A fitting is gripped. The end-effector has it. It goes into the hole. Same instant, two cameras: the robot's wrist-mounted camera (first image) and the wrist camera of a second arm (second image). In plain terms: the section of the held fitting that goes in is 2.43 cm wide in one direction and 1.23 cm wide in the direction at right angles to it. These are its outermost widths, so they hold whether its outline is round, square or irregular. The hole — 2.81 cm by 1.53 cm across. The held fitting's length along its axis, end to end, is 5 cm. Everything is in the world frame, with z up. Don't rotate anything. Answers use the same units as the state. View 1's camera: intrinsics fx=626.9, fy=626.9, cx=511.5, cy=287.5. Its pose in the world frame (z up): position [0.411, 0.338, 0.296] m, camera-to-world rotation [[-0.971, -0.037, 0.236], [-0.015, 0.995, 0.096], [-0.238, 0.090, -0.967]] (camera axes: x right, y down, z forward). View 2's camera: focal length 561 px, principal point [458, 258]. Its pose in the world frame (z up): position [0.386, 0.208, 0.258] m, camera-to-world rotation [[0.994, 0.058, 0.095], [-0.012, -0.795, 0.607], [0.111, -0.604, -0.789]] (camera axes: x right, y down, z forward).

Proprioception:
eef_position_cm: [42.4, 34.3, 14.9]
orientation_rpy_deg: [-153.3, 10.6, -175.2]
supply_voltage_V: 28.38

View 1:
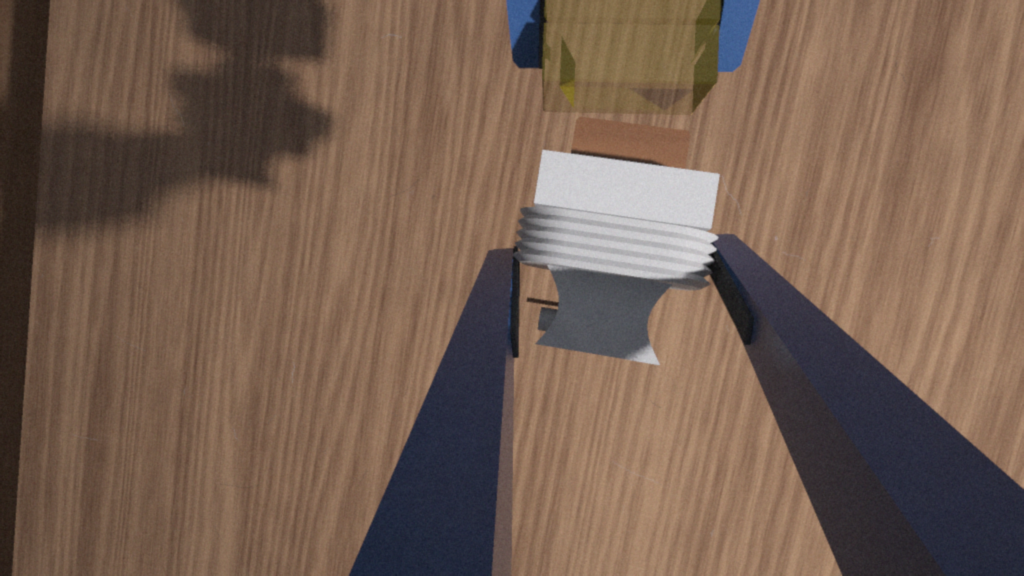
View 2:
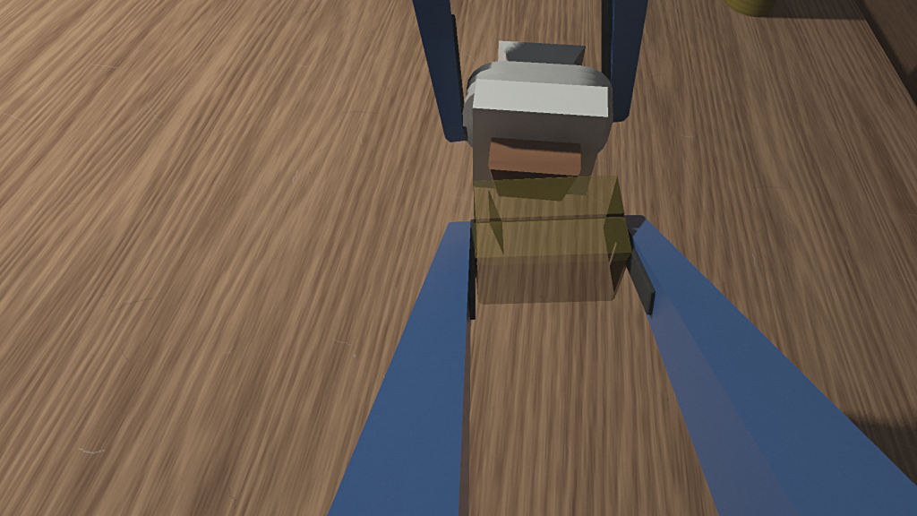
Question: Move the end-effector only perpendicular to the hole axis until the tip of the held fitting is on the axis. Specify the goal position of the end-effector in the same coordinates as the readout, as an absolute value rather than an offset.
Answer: [42.6, 34.3, 15.0]
